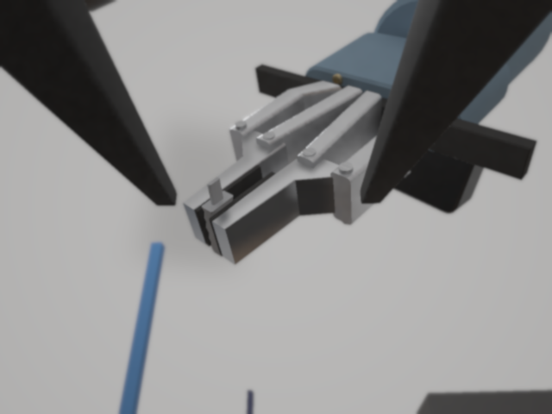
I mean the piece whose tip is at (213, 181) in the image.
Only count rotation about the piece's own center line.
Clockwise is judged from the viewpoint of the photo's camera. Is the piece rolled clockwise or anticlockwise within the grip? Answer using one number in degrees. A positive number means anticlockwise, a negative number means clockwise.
+3
